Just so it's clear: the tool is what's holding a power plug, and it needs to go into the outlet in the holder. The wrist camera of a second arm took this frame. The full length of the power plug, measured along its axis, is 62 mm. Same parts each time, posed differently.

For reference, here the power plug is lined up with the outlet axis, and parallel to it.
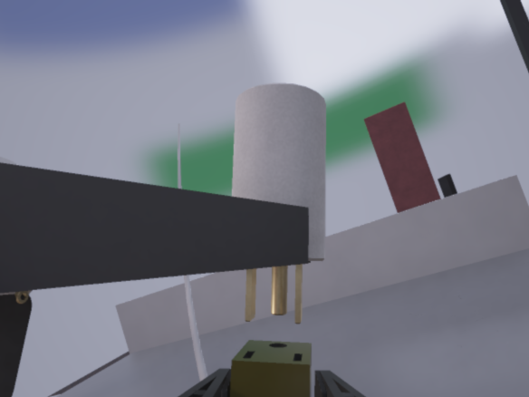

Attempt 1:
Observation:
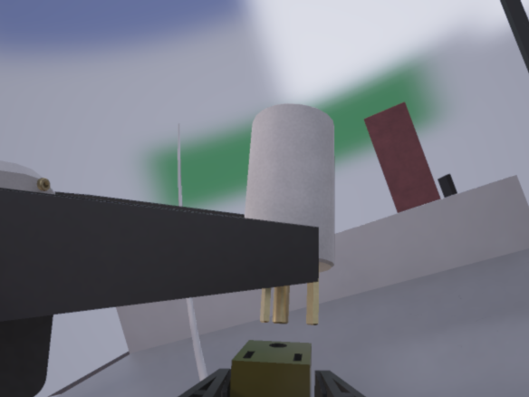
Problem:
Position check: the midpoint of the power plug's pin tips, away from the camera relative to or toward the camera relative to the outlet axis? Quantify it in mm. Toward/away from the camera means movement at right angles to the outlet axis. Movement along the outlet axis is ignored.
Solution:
0.6 mm toward
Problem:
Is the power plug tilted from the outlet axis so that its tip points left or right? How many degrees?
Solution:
1° left
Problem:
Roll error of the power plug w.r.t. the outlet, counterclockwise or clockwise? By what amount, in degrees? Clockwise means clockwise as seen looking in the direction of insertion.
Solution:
17° counterclockwise
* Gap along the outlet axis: 7.3 mm

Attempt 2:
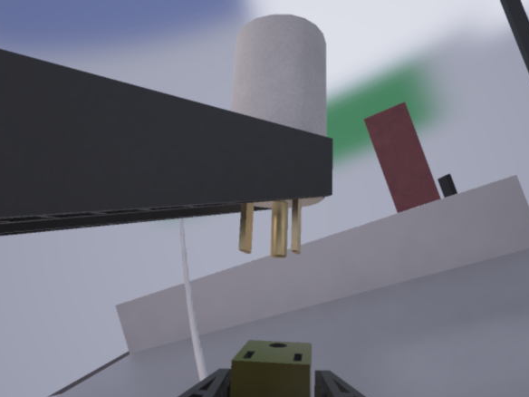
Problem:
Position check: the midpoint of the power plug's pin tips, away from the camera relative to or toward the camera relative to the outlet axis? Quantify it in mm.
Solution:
7.9 mm toward
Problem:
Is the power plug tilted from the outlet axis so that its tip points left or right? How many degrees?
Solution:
1° left
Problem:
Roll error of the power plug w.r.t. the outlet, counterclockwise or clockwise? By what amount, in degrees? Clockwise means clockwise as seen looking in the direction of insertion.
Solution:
4° clockwise
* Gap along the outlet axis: 25.8 mm

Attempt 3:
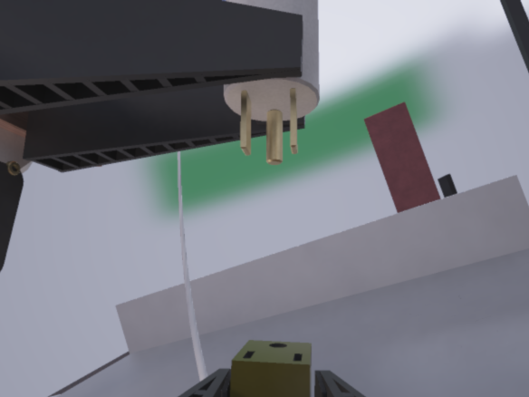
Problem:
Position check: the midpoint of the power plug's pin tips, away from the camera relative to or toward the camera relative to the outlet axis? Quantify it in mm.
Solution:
5.5 mm toward
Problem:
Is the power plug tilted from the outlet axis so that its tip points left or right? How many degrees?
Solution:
1° right
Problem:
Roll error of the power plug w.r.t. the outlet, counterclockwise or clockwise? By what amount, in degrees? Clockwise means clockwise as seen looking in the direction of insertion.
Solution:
1° counterclockwise
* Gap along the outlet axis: 52.6 mm

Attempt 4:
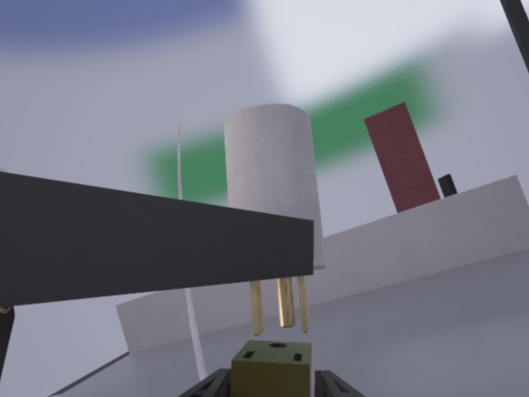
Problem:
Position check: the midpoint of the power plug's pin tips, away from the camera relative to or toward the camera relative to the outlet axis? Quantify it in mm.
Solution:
1.4 mm away
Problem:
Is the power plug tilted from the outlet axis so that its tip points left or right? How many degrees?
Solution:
6° right
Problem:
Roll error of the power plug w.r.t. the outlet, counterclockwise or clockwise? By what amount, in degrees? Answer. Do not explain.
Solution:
3° clockwise
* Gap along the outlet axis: 5.3 mm

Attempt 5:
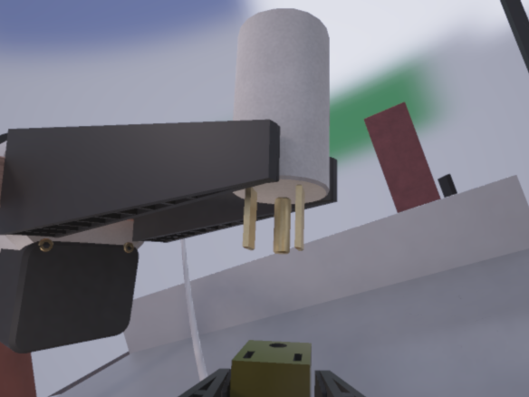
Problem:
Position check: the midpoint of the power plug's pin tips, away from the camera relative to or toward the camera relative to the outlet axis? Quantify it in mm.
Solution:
7.4 mm toward
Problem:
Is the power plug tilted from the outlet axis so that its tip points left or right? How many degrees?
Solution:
1° left
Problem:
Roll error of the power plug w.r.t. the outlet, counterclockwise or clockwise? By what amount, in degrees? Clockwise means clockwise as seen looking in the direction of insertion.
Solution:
4° clockwise
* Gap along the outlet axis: 26.7 mm

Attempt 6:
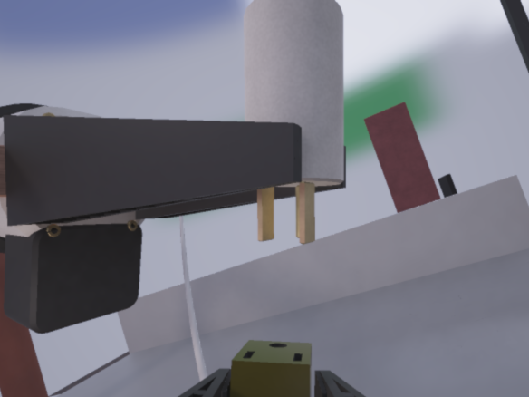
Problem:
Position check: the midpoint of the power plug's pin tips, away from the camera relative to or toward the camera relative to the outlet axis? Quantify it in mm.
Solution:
0.3 mm toward
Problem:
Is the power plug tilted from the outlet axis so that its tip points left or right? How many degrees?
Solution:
1° right
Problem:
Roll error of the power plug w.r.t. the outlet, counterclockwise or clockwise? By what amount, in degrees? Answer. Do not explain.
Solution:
23° clockwise
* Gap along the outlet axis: 30.3 mm

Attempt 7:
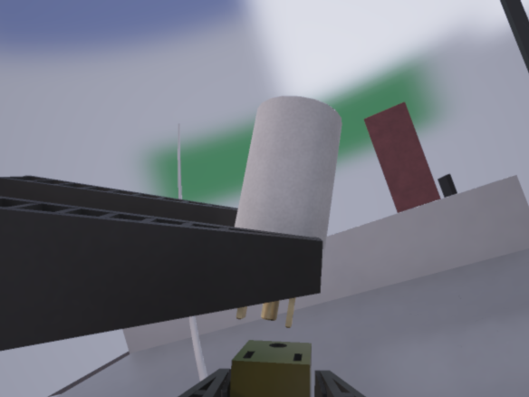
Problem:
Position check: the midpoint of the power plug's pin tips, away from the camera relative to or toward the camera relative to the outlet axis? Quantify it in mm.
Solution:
0.2 mm away
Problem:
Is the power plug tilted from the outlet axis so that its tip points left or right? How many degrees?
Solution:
8° left
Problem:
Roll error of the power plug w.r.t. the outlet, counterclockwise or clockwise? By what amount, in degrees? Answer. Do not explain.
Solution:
2° counterclockwise
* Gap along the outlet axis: 7.7 mm
